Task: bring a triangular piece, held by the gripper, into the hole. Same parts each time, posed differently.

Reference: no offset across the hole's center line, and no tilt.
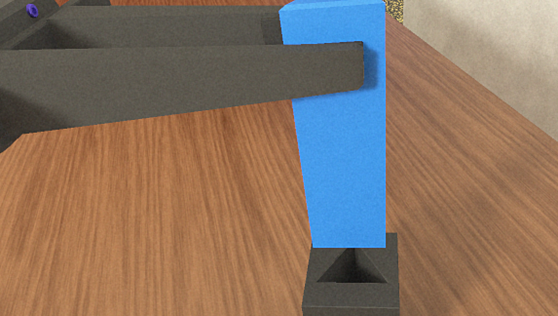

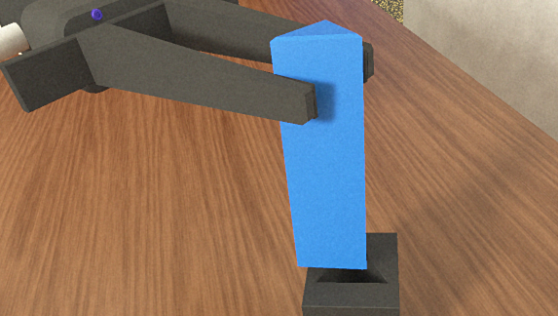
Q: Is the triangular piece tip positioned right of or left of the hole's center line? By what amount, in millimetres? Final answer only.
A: 8.3 mm left

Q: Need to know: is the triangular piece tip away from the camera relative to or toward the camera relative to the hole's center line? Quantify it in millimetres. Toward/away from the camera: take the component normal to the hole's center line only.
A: 1.2 mm away

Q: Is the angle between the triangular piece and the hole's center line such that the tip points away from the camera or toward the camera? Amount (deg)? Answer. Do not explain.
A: 7° toward

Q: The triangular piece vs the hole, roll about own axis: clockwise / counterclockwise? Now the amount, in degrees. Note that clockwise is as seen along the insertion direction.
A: 2° clockwise
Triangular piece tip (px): (334, 257)

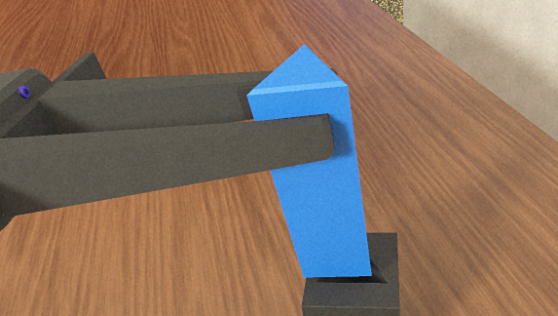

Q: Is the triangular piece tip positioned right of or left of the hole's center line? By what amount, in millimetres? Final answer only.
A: 6.5 mm left

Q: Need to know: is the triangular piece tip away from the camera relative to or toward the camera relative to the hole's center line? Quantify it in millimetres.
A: 0.5 mm away

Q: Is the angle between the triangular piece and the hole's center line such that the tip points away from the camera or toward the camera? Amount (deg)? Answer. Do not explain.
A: 7° away

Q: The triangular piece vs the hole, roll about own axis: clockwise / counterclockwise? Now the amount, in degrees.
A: 0°
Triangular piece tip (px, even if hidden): (338, 262)

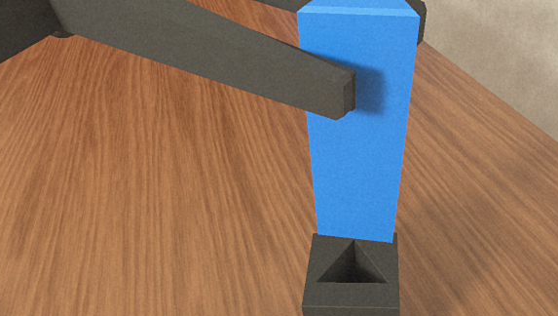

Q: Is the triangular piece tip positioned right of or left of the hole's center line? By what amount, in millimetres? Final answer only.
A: 3.6 mm right

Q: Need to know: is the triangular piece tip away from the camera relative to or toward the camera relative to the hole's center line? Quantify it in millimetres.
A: 1.2 mm toward

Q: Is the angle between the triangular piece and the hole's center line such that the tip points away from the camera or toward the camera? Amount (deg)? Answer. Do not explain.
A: 12° away

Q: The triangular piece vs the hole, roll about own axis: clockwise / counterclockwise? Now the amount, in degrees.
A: 5° clockwise
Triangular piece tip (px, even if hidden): (357, 223)

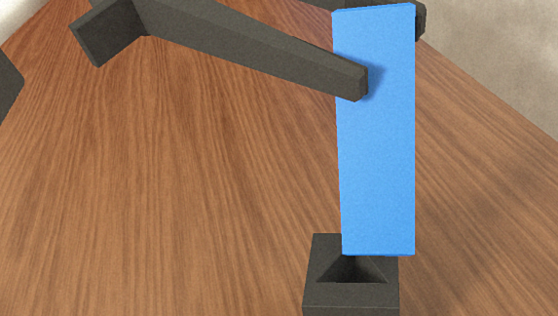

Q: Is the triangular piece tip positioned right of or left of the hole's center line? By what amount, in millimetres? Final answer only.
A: 13.1 mm right

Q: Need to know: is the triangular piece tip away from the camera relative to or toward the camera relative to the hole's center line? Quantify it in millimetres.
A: 0.1 mm toward

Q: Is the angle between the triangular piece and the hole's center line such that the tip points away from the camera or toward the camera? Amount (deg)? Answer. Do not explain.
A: 25° toward

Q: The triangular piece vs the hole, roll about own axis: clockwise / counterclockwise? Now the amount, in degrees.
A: 3° clockwise
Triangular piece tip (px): (379, 249)

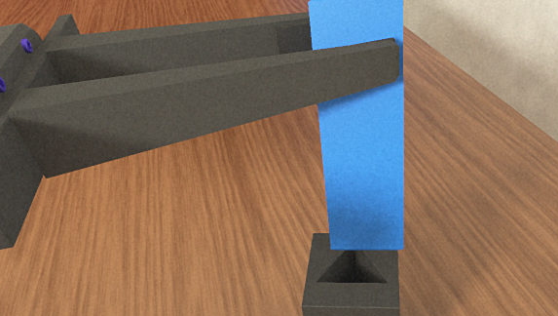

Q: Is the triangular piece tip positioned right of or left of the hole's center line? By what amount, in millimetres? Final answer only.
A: 8.0 mm right

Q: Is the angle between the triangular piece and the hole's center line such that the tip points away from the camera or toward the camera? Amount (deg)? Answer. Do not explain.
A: 12° toward

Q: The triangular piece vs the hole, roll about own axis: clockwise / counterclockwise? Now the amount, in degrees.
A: 1° clockwise
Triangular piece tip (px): (367, 240)

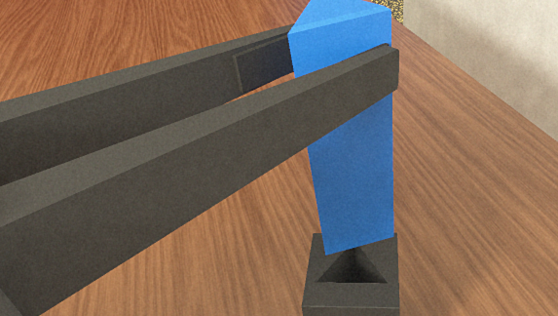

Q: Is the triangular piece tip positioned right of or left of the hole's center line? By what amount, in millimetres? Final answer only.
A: 1.8 mm right

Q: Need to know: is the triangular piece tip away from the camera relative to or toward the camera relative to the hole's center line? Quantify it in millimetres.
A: 3.4 mm away

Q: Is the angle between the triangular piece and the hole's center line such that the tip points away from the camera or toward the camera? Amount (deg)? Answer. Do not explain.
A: 5° away

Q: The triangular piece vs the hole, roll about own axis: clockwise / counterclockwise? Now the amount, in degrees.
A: 19° counterclockwise
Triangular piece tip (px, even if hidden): (354, 233)

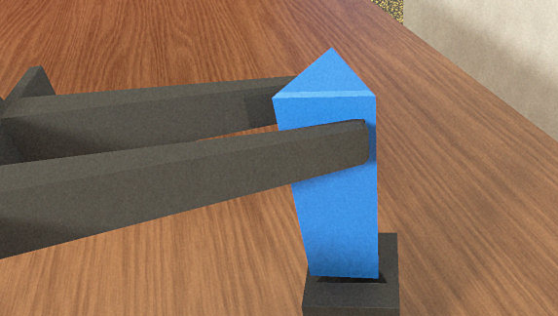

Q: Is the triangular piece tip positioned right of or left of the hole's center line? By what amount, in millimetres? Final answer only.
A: 3.0 mm left

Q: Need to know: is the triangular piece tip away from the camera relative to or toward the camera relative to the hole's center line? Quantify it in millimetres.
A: 1.0 mm away

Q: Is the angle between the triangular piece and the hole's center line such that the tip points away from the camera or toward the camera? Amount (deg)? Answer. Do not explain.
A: 9° away

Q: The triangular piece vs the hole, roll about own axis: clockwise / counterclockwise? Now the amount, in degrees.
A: 2° clockwise
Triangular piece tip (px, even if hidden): (345, 262)
